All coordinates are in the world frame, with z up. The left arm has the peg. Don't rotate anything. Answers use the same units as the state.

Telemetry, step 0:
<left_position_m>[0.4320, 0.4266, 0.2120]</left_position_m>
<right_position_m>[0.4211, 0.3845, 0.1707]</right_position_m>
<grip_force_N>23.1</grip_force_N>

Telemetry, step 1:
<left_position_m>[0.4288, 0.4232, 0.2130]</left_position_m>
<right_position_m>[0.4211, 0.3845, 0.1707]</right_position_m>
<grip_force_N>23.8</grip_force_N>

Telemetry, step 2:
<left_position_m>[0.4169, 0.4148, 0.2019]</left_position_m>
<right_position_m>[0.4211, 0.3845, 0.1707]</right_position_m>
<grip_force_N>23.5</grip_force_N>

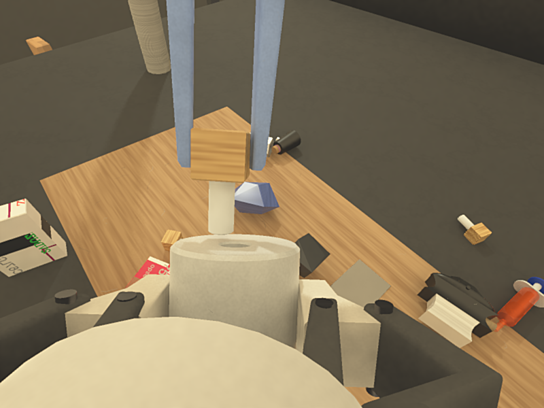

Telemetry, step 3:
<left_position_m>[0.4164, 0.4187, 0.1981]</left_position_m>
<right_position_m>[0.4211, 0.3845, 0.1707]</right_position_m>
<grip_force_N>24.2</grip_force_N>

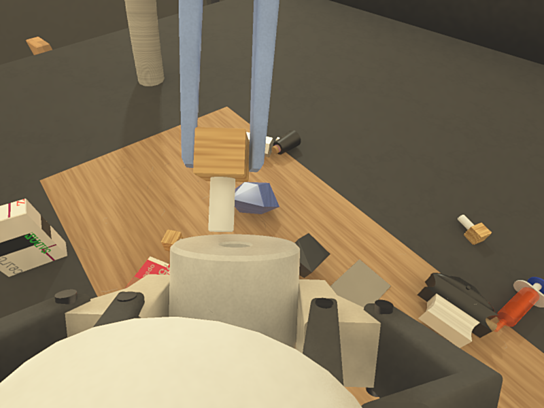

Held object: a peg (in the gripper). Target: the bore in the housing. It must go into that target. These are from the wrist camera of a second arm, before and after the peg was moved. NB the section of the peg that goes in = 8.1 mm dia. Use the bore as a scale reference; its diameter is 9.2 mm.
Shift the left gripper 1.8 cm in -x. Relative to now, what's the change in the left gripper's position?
[-0.0180, 0.0000, 0.0000]
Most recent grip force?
24.2 N
